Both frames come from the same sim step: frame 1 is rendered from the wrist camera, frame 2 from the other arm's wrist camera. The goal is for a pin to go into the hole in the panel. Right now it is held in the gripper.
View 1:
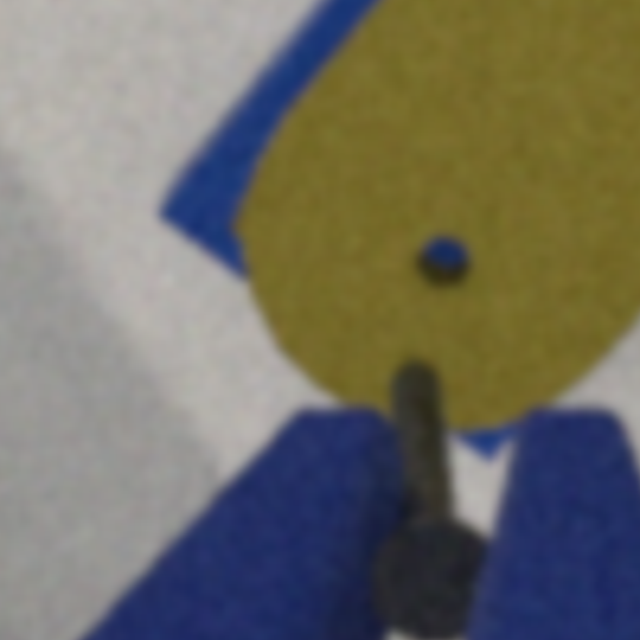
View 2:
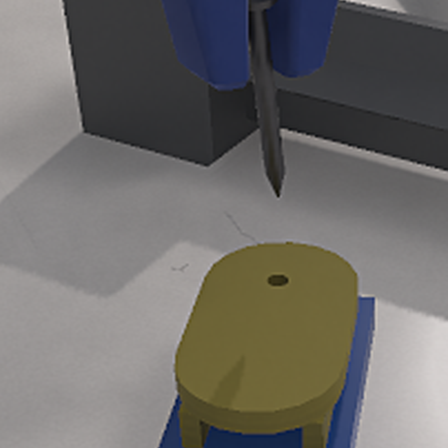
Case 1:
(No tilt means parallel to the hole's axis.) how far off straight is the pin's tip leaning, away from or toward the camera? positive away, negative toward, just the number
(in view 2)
+6°

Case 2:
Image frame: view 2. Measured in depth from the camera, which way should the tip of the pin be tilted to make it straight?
Toward the camera

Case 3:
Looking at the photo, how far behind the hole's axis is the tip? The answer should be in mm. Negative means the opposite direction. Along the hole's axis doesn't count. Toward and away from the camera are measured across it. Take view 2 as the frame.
0.6

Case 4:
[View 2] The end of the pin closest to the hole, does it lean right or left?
It leans right.

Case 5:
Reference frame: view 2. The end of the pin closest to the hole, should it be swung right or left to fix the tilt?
It should be swung left.
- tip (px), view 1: (413, 360)
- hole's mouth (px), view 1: (444, 263)
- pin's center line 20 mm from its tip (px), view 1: (426, 488)
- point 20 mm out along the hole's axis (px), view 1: (420, 391)
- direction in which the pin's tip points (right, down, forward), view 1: [-0.17, -0.34, 0.92]
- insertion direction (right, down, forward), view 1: [-0.06, -0.39, 0.92]
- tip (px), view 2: (278, 196)
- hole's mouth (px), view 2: (277, 280)
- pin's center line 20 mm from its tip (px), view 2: (263, 79)
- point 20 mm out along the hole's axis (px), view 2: (273, 169)
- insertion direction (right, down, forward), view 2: [-0.04, 0.76, 0.64]
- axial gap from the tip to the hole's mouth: 15.0 mm
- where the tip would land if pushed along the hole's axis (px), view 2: (281, 278)
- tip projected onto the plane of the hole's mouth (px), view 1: (432, 266)
